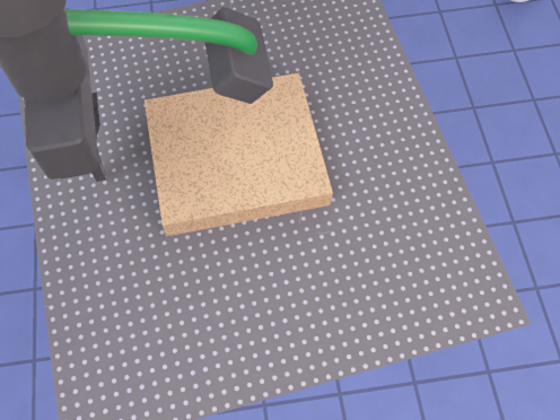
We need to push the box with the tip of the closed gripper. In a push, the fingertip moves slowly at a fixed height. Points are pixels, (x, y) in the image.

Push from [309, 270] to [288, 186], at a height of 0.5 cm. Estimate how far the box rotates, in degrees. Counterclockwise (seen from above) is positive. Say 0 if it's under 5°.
9
